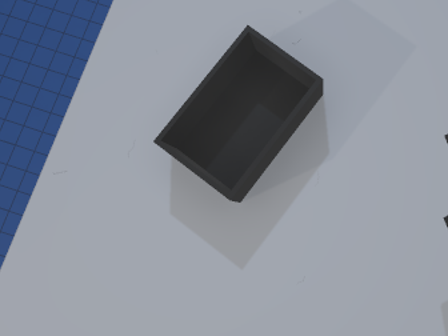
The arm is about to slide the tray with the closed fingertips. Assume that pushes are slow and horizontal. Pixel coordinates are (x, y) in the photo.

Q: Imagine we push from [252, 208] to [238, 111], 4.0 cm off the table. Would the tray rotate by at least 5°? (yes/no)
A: yes
